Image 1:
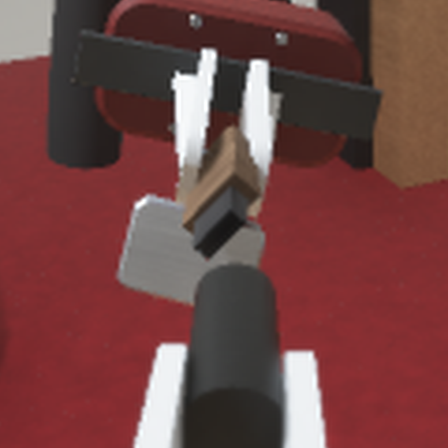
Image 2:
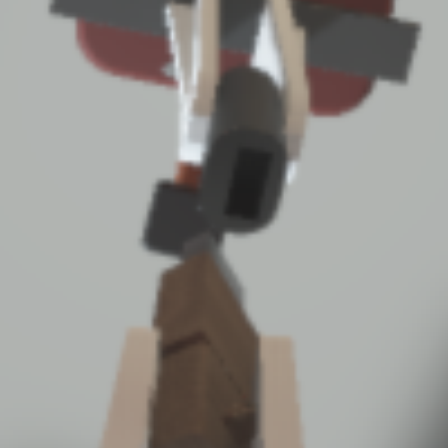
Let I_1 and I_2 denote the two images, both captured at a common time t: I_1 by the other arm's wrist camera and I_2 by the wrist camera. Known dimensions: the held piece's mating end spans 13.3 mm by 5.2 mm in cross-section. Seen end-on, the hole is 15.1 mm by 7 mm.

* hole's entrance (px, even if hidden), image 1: [240, 314]
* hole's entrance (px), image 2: [248, 184]
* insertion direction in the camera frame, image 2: [0.04, -0.25, 0.97]
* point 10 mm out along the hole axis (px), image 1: [240, 293]
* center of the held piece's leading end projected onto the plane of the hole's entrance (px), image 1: [216, 283]

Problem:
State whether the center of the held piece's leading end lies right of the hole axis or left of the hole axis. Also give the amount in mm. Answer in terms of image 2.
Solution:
left, 6.2 mm
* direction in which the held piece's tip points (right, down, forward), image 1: [-0.01, 0.29, -0.96]
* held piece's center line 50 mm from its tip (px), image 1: [223, 168]
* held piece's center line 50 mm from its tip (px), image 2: [204, 417]
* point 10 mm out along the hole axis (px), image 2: [248, 203]
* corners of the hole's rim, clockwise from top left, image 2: [239, 146], [273, 153], [257, 221], [223, 215]

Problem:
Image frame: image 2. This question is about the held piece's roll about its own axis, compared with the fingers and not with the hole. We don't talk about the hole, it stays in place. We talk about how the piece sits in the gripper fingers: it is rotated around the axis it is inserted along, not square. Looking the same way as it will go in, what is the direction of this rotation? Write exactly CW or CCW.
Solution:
CCW

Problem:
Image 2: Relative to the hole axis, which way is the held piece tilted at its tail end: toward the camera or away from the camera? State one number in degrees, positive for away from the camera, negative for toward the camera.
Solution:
0

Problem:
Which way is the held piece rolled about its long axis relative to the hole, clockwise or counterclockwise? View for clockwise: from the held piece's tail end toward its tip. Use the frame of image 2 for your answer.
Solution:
counterclockwise

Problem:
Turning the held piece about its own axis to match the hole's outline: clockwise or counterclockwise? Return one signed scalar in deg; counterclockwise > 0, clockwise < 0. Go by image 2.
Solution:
-40
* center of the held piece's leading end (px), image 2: [213, 264]
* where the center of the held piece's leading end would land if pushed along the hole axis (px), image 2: [217, 210]
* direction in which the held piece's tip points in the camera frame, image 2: [0.04, -0.25, 0.97]

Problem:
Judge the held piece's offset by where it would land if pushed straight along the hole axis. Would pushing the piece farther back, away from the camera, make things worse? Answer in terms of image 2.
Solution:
Yes

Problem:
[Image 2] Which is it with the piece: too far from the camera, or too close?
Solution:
Too far from the camera, 5.8 mm.
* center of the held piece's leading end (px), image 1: [219, 235]
